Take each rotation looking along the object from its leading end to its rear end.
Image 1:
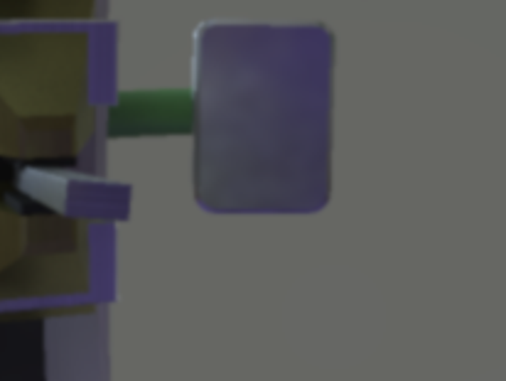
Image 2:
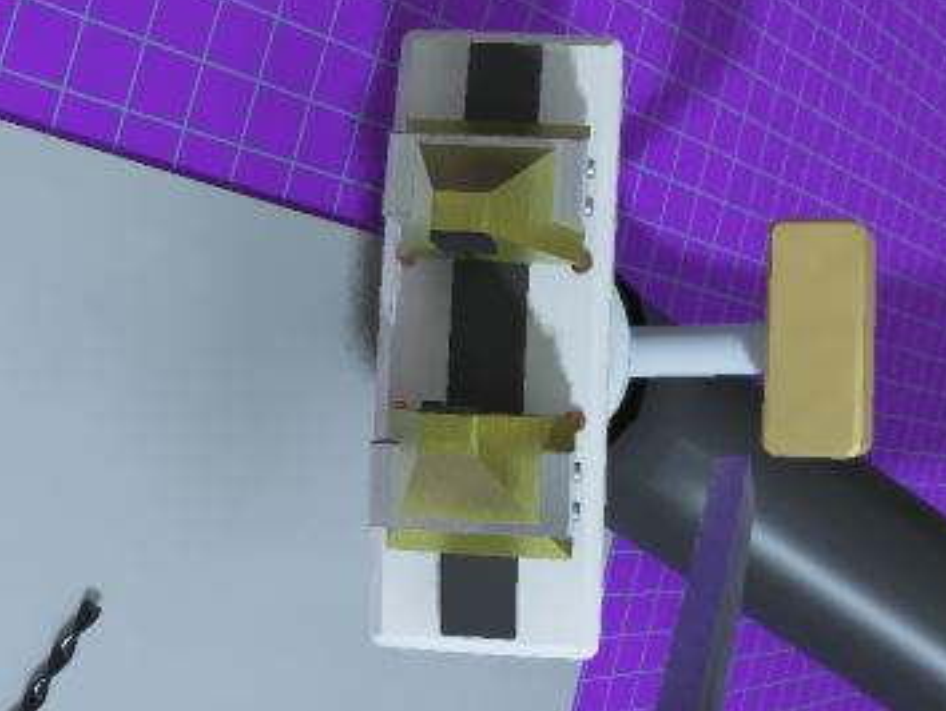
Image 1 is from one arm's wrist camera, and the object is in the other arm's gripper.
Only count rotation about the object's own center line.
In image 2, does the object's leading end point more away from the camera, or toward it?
Away

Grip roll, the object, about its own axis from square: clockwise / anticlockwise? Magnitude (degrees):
Clockwise, 7°
